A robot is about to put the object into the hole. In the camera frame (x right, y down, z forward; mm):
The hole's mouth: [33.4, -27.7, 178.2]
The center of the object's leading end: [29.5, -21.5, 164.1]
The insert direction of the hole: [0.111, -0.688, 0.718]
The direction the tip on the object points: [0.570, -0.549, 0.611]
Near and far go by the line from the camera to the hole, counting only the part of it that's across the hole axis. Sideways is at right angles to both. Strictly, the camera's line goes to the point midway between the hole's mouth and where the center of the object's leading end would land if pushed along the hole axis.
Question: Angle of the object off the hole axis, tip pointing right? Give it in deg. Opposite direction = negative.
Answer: 28
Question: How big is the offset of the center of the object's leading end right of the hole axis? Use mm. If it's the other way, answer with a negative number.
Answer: -1.4
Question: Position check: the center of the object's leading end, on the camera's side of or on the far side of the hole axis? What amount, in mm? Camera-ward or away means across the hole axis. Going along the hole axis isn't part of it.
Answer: 5.6 mm to the camera's side
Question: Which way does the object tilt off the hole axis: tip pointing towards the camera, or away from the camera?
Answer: away
